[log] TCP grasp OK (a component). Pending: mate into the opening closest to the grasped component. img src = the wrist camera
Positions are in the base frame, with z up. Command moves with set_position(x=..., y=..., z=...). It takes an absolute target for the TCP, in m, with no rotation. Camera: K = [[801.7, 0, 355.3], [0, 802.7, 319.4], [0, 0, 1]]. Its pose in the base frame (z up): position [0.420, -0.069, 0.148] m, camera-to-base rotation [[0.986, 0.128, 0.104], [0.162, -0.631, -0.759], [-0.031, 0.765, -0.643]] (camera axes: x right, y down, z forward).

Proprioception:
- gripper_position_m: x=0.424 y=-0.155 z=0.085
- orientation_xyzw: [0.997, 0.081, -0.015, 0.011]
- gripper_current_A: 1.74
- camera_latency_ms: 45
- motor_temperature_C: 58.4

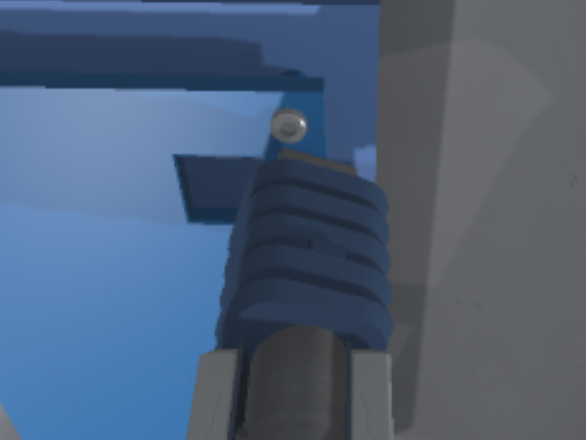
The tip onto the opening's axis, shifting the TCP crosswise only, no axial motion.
set_position(x=0.410, y=-0.159, z=0.085)
